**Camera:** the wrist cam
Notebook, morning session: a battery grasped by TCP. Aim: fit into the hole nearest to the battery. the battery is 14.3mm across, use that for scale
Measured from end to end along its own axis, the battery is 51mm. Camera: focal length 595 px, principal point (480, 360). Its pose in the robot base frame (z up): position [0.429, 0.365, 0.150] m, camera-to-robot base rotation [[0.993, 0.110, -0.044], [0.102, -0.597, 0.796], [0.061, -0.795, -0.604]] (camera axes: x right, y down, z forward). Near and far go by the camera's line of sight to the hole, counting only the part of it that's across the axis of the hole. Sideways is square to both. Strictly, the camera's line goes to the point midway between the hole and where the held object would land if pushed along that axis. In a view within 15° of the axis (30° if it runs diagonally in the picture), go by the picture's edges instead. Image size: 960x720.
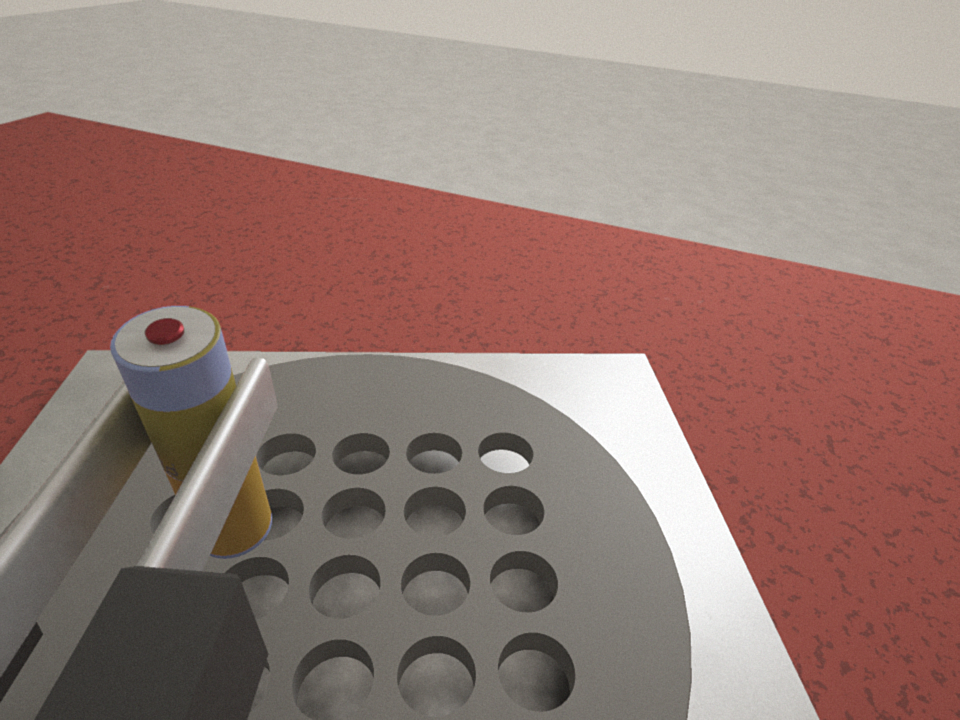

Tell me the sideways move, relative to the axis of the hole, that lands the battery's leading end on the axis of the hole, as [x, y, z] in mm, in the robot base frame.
[0.7, -1.3, 0.0]

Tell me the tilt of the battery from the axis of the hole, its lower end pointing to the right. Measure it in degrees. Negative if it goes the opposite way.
+2

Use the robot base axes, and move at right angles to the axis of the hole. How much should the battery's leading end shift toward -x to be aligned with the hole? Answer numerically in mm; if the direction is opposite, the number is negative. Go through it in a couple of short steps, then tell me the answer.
Move to the right ≈ -0.2 mm, along [0.81, 0.59, 0.00]
Move further from the camera ≈ -1.5 mm, along [-0.59, 0.81, 0.00]
x: -0.2 × 0.81 + -1.5 × -0.59 = 0.7 mm
Answer: -0.7

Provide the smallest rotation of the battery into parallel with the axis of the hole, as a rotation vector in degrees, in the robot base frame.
[-5, -2, 0]

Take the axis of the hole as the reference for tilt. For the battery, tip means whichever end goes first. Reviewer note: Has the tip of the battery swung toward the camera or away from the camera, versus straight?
The tip has swung 5° away from the camera.

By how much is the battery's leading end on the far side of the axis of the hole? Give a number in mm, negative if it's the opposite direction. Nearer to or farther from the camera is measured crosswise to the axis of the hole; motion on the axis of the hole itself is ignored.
+1.5

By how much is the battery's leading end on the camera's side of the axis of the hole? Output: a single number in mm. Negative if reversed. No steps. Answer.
-1.5

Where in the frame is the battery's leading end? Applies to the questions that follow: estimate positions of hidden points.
(234, 526)

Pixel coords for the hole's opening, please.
(251, 587)

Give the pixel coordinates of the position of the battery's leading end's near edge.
(243, 556)

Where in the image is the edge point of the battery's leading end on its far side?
(226, 499)

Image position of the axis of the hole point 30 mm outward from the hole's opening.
(224, 496)

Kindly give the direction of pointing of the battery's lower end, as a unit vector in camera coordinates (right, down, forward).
[-0.08, 0.73, 0.68]

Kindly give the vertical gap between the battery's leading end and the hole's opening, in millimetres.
19.3
